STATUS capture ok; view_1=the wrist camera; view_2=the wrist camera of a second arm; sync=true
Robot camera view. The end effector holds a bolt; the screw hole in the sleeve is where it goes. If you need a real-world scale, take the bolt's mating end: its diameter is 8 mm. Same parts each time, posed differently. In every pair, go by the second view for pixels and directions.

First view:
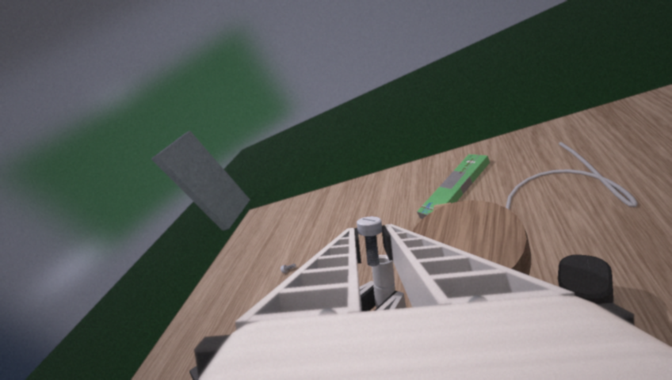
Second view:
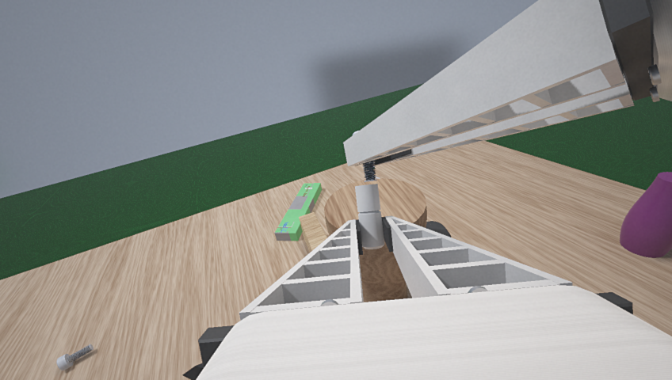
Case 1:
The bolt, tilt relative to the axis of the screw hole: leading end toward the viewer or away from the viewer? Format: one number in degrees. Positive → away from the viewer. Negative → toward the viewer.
0.0
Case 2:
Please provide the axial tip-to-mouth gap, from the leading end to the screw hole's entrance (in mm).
1.8

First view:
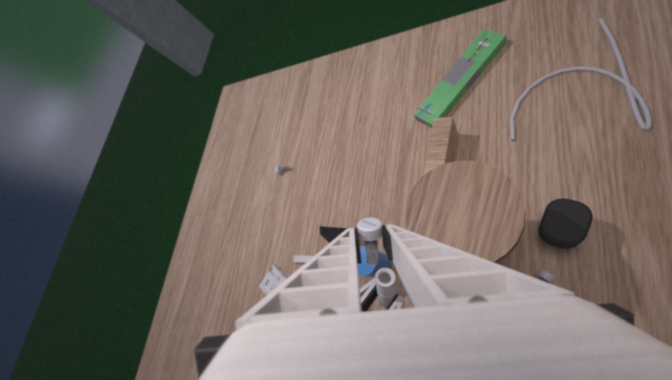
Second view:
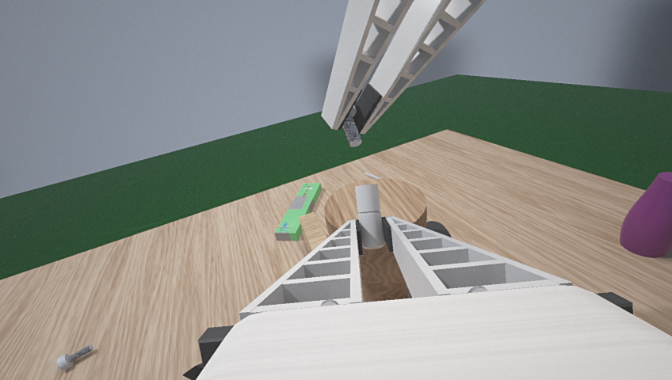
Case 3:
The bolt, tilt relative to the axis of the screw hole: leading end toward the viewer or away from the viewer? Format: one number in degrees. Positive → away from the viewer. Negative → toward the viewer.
-16.9
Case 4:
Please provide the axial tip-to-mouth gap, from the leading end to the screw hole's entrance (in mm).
25.7
